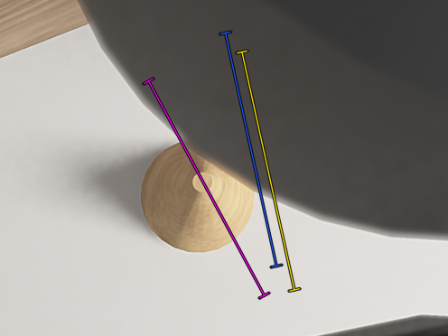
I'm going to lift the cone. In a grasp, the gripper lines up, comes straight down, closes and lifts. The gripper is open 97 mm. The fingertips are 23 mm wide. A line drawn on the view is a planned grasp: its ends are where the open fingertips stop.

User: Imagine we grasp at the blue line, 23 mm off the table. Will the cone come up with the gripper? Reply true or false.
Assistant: false
